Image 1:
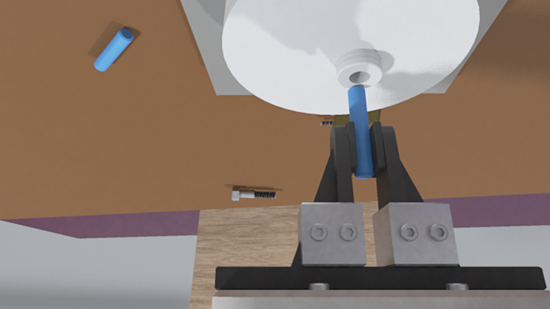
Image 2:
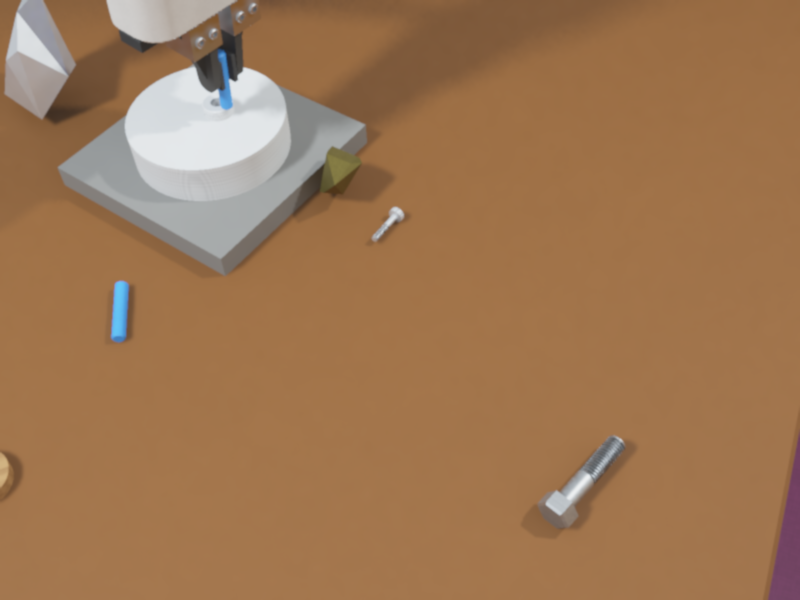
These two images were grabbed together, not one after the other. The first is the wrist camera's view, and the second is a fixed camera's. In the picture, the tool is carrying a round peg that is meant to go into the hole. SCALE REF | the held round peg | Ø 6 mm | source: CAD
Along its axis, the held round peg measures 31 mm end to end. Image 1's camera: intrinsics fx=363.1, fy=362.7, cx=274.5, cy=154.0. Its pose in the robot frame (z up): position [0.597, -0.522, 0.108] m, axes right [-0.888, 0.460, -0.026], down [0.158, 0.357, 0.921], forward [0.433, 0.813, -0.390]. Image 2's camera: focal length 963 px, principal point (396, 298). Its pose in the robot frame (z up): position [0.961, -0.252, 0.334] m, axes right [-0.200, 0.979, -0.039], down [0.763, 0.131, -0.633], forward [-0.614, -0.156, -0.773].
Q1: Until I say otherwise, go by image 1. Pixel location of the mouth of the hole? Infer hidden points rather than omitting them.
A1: (359, 77)

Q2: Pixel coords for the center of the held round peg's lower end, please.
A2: (356, 89)

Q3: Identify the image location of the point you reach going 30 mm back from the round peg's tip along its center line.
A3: (363, 172)

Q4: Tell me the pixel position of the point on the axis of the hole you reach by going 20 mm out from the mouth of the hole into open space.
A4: (363, 132)

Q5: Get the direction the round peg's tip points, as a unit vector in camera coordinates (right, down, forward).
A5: [0.00, -0.94, 0.35]

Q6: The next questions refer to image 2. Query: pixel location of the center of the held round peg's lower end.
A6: (227, 106)

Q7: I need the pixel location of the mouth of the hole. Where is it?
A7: (217, 102)

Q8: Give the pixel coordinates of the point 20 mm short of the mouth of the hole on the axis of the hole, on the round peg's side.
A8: (209, 68)

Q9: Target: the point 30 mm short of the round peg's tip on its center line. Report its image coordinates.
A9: (218, 55)

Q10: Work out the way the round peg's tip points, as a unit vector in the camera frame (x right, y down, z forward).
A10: [-0.01, 0.63, 0.78]

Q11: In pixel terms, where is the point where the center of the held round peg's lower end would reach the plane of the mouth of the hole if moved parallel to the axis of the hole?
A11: (227, 107)

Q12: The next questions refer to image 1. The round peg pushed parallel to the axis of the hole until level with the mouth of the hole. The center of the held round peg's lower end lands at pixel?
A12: (356, 88)

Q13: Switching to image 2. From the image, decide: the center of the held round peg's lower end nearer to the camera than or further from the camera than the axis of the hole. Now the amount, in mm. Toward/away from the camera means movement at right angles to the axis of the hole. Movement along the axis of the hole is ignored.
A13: nearer, 5.2 mm

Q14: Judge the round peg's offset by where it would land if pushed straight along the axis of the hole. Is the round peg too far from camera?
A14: No

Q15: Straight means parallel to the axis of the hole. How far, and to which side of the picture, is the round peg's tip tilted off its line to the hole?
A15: 3° to the left
